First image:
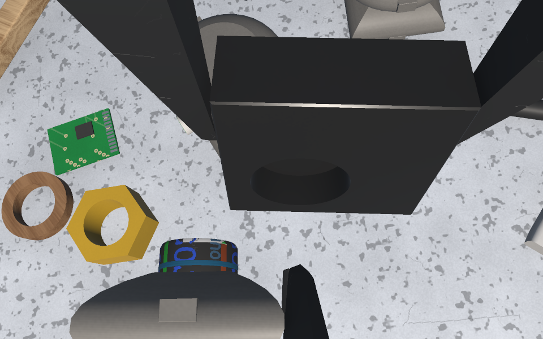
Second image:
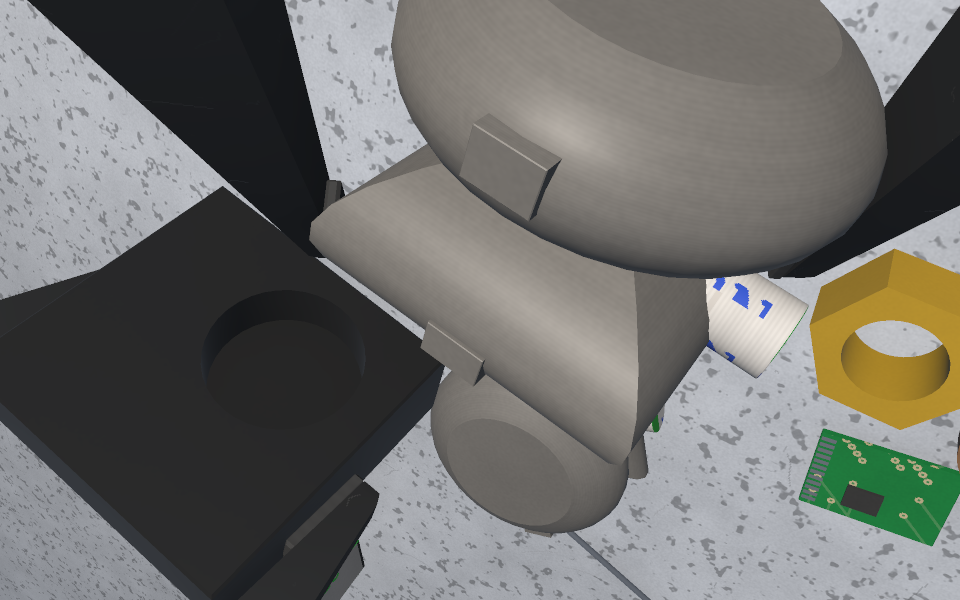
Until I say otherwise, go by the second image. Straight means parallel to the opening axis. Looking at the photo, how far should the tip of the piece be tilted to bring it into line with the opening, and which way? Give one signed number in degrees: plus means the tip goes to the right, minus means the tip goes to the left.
2°
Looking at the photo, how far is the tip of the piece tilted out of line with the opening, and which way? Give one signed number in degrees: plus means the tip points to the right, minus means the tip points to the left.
-2°
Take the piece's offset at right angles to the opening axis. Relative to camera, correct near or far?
Near
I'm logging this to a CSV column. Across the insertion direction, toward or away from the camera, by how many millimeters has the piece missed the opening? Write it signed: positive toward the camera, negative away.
-7.4
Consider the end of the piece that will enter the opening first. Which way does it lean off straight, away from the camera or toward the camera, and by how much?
Toward the camera, 8°
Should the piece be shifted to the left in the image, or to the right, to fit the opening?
It should be shifted to the left.
